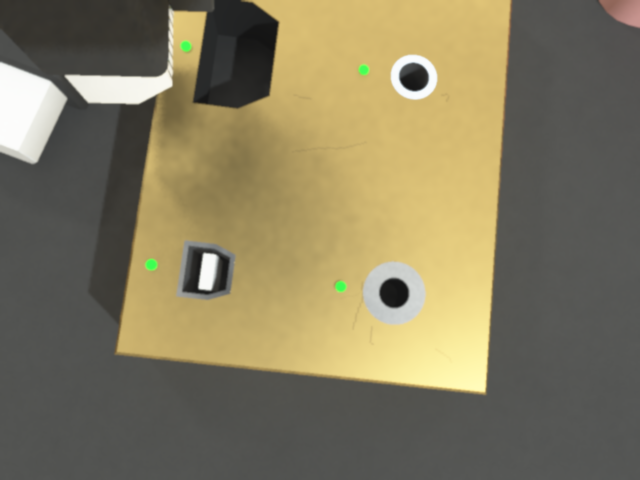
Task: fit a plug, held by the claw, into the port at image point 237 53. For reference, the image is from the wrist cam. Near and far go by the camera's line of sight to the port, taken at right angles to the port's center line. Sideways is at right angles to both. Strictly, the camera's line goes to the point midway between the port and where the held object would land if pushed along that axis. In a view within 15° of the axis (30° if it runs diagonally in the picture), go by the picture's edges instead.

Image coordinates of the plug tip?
(132, 42)
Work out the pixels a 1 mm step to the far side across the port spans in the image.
5.0
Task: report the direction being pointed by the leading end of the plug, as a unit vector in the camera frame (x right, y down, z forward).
[-0.09, 0.11, 0.99]
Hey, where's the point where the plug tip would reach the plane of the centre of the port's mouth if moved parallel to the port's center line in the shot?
(148, 72)
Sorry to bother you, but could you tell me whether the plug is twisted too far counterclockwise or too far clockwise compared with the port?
Counterclockwise
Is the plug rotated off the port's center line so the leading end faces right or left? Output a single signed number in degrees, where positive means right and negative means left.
-1
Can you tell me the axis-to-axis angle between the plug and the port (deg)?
3 deg
